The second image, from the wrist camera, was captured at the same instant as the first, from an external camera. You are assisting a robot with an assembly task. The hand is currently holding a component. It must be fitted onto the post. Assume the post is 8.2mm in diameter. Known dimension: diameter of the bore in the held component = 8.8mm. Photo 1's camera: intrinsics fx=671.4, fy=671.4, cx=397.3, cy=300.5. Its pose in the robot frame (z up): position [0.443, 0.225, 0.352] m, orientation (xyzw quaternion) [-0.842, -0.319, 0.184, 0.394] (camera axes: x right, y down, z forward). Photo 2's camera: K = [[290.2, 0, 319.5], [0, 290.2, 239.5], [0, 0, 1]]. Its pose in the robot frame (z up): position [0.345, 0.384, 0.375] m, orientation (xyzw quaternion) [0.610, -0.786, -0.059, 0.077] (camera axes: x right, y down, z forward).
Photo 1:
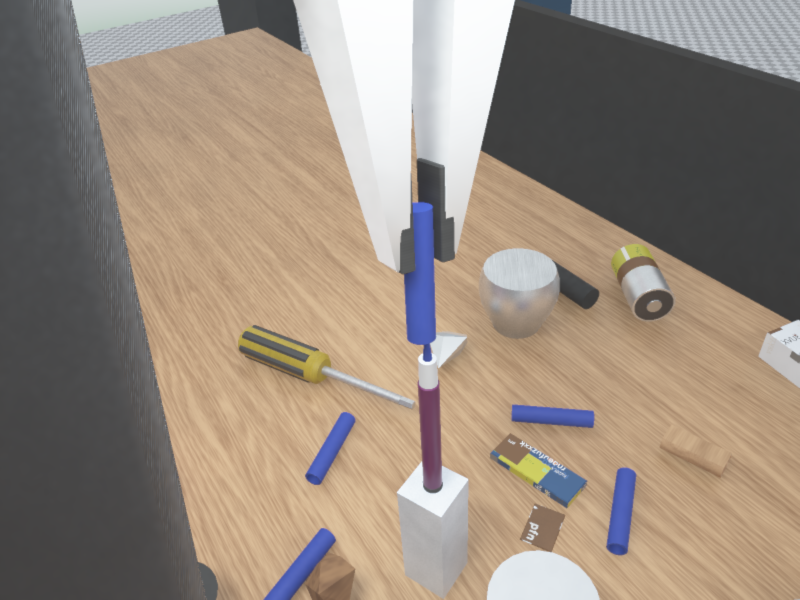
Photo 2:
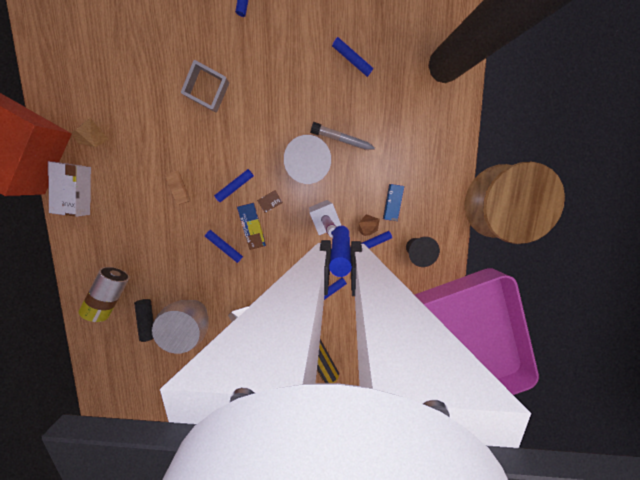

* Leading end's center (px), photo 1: (421, 338)
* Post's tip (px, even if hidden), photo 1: (426, 342)
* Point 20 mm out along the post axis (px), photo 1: (425, 303)
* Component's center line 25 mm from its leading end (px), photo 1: (419, 279)
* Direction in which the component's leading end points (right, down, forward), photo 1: [0.05, 0.90, 0.44]
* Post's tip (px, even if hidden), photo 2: (334, 234)
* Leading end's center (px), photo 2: (341, 233)
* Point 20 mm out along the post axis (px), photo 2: (337, 240)
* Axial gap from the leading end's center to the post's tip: 5.9 mm
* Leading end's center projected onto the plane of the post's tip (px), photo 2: (340, 231)
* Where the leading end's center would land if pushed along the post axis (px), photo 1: (422, 349)

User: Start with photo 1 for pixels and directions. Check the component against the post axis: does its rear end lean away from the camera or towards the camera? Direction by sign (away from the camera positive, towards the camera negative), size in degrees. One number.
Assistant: 13

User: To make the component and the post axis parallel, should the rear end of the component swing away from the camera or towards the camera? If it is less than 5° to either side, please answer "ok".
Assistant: Towards

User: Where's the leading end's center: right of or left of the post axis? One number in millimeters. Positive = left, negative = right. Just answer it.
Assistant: 2.0

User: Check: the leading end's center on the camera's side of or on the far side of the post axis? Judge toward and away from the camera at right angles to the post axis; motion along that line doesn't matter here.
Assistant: Camera's side
